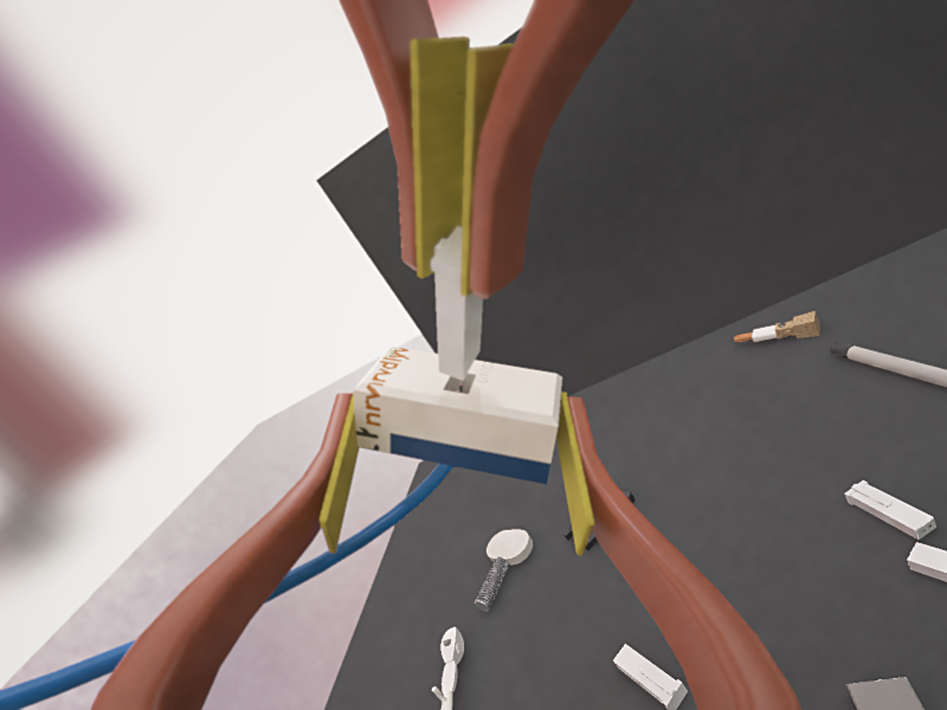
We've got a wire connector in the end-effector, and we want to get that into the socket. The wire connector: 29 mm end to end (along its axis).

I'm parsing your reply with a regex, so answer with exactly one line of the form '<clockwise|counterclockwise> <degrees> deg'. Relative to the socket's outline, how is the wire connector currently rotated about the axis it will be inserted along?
clockwise 10 deg
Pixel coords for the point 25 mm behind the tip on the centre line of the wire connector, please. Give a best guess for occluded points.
(460, 268)
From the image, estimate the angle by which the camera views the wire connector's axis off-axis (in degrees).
40 deg
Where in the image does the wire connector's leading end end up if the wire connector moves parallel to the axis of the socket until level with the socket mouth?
(457, 388)
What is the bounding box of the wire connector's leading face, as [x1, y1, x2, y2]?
[438, 343, 479, 381]
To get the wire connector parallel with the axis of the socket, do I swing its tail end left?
no
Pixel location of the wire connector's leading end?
(459, 362)
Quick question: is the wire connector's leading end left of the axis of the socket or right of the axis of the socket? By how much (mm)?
0 mm
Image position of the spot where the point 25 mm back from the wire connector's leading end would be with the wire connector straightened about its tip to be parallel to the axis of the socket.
(468, 245)
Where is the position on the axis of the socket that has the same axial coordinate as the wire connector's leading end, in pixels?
(462, 355)
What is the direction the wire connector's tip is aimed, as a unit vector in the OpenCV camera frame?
[-0.04, 0.65, 0.76]
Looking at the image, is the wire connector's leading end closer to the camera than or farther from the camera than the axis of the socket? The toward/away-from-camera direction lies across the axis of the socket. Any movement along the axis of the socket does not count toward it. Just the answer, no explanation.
closer
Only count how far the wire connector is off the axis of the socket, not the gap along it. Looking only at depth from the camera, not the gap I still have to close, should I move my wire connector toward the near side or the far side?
Toward the far side.
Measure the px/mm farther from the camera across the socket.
2.2
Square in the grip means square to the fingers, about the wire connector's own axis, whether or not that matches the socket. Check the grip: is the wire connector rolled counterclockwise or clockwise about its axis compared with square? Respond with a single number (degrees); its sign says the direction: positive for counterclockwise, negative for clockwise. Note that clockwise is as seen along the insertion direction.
14
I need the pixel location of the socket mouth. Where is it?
(460, 381)
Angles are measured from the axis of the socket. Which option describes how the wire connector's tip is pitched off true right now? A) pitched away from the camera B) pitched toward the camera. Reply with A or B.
A
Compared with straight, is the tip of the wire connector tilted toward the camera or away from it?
The tip is tilted 22° away from the camera.
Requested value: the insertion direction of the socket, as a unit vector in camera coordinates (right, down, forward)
[-0.08, 0.89, 0.46]
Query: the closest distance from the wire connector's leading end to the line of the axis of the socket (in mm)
3 mm
